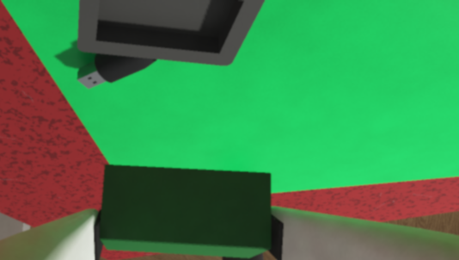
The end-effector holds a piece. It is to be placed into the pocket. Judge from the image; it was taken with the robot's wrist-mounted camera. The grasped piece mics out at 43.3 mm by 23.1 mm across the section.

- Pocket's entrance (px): (165, 21)
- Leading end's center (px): (183, 179)
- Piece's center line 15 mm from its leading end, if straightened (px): (185, 229)
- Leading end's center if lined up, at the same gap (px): (169, 178)
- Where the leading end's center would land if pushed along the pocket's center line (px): (177, 23)

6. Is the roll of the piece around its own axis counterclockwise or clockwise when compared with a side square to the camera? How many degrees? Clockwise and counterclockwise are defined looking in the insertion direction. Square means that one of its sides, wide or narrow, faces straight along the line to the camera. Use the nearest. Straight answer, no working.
4° clockwise

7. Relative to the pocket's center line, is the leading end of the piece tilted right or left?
Right

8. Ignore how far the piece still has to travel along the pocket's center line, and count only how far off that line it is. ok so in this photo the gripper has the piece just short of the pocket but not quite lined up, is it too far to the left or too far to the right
too far to the right

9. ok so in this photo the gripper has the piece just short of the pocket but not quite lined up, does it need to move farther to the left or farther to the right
farther to the left

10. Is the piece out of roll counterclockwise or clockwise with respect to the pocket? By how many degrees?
9° counterclockwise

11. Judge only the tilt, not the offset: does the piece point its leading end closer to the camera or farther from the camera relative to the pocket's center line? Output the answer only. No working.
Closer

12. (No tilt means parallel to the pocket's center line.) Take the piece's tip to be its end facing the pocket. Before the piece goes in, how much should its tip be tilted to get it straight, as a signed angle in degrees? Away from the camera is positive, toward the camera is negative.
+10°

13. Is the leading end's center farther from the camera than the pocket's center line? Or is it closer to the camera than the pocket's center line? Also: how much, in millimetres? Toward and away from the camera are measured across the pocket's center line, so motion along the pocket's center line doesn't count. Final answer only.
1 mm farther

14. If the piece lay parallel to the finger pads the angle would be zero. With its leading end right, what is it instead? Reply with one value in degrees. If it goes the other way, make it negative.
4
